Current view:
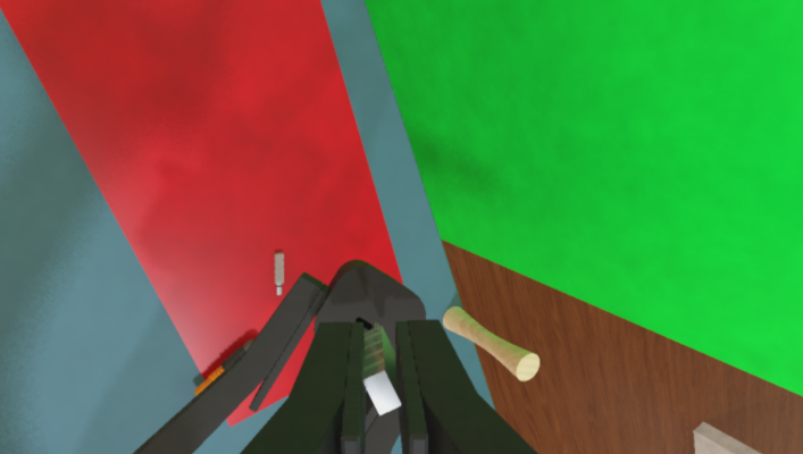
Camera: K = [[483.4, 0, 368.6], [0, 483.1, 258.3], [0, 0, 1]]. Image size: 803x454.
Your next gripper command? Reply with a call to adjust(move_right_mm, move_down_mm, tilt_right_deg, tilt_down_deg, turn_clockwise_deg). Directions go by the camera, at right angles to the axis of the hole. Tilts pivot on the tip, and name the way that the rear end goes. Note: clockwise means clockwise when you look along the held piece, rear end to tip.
adjust(-3.4, -0.6, 4, -6, -33)
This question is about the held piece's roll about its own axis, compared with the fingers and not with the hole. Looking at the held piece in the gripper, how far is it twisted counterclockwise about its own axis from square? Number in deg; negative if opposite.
24
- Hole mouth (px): (364, 323)
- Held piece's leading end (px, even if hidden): (378, 330)
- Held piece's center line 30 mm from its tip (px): (381, 376)
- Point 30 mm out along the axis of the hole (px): (372, 349)
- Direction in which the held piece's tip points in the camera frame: [0.01, -0.14, 0.99]
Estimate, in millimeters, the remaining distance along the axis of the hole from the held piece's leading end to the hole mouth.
Can't tell exactly when looking along the axis: probably 0 to 10 mm. A side view would help.
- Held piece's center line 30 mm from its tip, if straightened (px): (392, 360)
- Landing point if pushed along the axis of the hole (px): (377, 325)
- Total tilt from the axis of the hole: 7°
